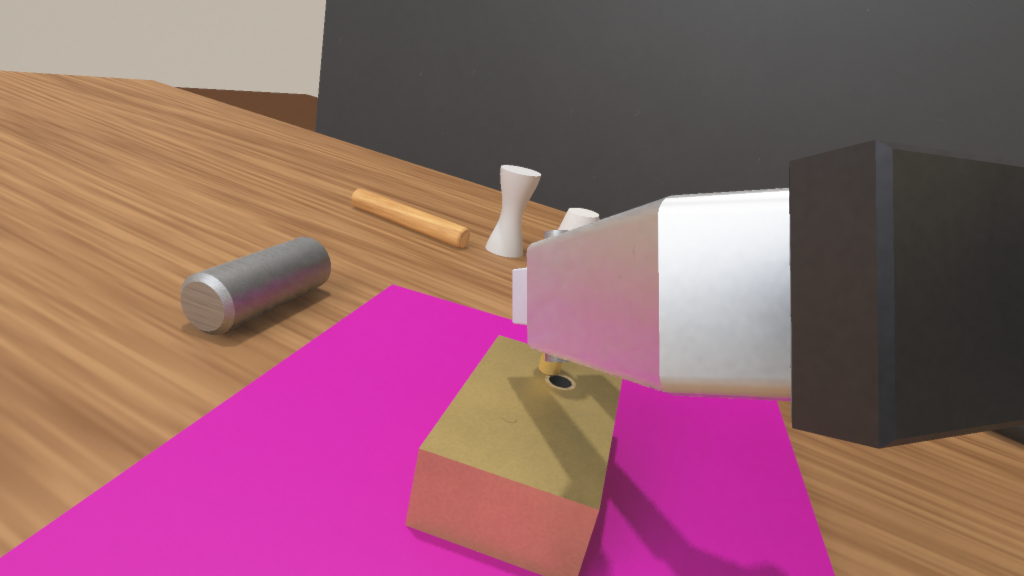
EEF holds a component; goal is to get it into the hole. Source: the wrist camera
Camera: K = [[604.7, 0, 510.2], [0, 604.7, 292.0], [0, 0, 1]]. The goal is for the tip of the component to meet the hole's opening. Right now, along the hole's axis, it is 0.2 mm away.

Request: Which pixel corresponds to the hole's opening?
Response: (560,381)
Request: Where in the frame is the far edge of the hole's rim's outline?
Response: (561,376)
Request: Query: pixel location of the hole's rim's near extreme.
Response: (559,387)
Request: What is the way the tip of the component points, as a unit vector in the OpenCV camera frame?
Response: [-0.16, 0.91, 0.38]
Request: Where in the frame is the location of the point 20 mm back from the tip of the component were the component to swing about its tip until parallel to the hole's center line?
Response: (567,301)
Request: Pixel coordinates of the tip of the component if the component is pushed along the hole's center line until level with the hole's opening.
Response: (548,373)
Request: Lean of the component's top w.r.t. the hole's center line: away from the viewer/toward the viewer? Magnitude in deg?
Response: 1° toward
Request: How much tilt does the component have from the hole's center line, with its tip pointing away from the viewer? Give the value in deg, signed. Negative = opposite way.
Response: 1
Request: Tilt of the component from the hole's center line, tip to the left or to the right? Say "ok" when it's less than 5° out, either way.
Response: ok
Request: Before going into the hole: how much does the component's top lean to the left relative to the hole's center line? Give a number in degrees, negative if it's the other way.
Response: 2
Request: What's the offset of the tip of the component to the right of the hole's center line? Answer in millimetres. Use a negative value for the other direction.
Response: -3.4
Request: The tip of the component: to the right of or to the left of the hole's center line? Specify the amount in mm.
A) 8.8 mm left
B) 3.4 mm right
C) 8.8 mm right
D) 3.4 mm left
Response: D
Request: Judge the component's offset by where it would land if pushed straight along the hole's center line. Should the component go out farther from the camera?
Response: No
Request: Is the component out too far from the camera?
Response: Yes
